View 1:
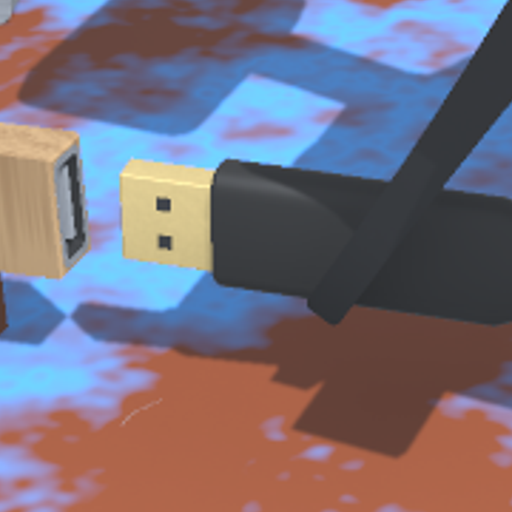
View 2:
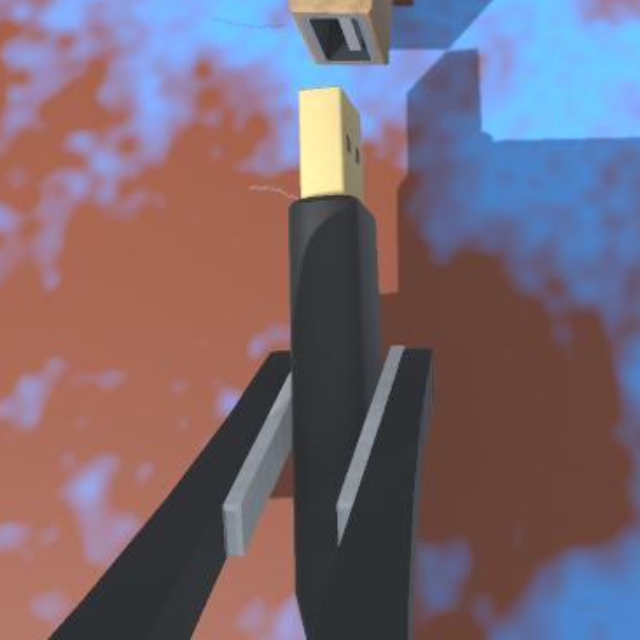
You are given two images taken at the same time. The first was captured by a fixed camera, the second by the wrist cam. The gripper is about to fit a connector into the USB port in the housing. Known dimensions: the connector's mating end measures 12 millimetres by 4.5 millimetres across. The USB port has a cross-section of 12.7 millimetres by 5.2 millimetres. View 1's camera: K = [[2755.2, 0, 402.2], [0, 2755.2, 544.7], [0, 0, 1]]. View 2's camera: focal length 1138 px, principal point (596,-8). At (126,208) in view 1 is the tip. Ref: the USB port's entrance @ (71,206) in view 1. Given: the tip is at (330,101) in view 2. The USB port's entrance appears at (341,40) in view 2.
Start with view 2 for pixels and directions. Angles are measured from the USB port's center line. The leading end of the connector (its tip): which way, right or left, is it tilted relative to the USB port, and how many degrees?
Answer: Left, 6°
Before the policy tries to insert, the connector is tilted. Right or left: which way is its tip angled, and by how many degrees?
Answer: Left, 6 degrees
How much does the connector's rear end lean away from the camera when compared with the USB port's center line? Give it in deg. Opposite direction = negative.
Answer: 3
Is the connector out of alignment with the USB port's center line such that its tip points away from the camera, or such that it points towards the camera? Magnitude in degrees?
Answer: towards, 3°
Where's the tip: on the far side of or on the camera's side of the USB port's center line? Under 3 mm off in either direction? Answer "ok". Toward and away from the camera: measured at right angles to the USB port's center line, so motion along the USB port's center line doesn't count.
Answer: ok
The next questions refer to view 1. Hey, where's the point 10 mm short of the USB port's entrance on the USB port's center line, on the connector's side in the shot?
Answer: (144,216)
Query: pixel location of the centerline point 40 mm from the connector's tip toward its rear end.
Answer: (440,253)
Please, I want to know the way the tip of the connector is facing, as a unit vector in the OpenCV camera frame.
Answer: [-0.97, -0.16, 0.19]
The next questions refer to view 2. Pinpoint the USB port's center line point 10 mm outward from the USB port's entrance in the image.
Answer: (334,124)
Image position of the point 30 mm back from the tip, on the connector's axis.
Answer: (339,387)
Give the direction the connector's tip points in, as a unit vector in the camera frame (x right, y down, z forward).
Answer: [-0.11, -0.93, 0.36]
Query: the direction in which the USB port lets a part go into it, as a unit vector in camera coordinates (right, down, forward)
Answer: [-0.02, -0.90, 0.43]
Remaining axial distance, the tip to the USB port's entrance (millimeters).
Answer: 7.8 mm
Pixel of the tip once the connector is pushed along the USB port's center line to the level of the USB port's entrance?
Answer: (336,37)
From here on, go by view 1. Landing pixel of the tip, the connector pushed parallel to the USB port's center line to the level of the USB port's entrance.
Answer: (69,201)
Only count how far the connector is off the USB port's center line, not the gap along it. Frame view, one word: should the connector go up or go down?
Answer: down
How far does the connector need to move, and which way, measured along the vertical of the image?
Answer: 0.6 mm toward the bottom
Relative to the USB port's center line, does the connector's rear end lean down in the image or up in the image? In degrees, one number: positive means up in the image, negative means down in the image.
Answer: -1
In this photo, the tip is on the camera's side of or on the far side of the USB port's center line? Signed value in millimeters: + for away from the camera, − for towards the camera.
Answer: -0.8
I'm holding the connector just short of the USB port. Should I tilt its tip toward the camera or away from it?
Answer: Away from the camera.
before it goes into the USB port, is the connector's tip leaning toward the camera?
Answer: yes
